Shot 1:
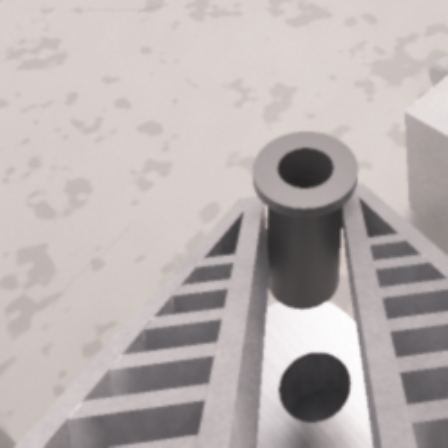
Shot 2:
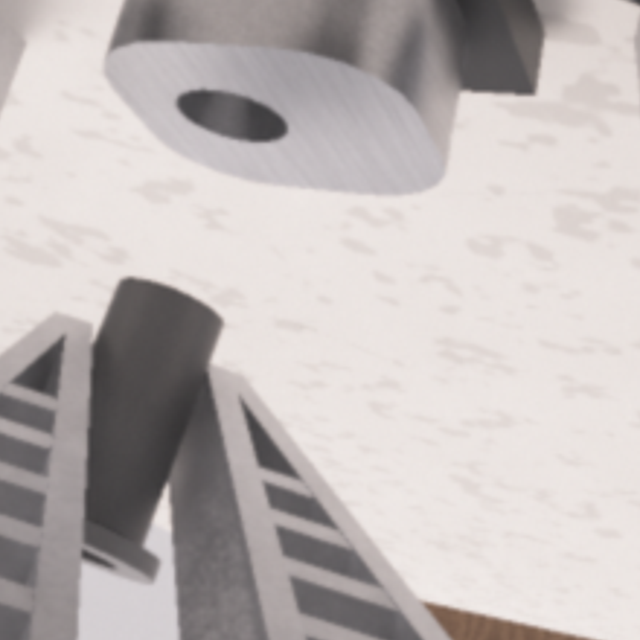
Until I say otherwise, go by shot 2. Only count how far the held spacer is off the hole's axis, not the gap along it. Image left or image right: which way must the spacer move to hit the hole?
Image right
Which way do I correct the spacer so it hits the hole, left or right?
right
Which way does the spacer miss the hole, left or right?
left
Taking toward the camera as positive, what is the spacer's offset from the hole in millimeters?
-6.4 mm
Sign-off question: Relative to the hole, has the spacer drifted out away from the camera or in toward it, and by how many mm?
Out away from the camera, 6.4 mm
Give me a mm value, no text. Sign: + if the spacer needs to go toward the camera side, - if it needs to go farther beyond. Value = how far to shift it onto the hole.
6.4
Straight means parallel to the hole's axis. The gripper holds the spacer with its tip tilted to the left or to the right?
The tip is tilted to the right.
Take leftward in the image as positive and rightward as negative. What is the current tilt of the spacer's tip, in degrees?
-6°
